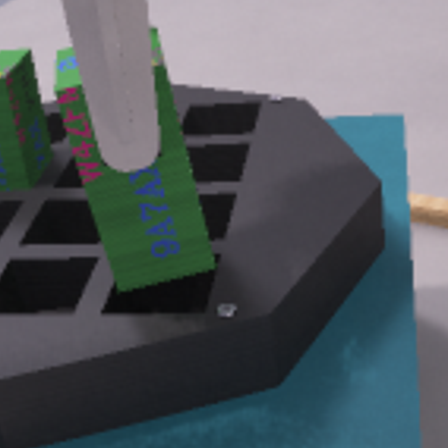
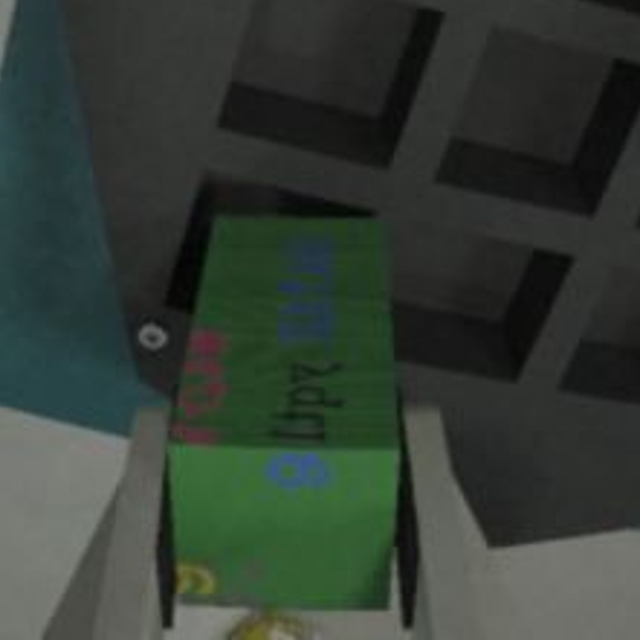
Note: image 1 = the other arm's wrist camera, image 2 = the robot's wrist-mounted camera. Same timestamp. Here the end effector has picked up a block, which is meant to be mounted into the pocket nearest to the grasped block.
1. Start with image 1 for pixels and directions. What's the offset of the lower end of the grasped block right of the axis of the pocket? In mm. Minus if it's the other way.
+1.6
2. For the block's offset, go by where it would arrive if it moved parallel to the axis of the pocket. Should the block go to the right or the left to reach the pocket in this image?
The left
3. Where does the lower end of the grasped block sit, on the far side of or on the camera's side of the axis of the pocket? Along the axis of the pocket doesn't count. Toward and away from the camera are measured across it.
Far side
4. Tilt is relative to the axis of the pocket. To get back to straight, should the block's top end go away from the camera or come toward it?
Away
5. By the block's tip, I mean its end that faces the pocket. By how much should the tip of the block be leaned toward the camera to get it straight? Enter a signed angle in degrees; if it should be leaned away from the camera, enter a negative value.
2°
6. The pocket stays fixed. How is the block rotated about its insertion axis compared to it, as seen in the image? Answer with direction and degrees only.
counterclockwise 16 degrees
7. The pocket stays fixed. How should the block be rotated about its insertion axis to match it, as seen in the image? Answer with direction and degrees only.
clockwise 16 degrees
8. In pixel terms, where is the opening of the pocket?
[162, 283]
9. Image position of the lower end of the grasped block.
[162, 252]
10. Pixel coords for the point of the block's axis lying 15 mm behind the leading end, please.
[149, 207]
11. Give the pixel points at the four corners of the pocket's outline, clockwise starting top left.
[124, 256], [221, 254], [205, 313], [100, 314]
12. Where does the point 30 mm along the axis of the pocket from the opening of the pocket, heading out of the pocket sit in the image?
[144, 186]
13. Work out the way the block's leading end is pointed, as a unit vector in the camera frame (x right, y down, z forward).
[0.16, 0.85, 0.51]
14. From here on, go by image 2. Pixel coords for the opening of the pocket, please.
[265, 260]
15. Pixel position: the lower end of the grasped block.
[299, 290]
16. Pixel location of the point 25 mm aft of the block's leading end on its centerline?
[293, 377]
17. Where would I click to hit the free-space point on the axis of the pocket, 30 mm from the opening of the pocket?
[262, 375]
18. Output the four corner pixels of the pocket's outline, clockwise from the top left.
[203, 168], [373, 210], [323, 344], [162, 307]
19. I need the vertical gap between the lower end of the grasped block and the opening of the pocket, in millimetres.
6.2 mm
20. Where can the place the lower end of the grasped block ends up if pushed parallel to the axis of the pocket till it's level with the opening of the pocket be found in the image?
[298, 268]
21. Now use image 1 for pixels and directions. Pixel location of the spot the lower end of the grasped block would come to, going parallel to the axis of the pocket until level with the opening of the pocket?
[166, 271]
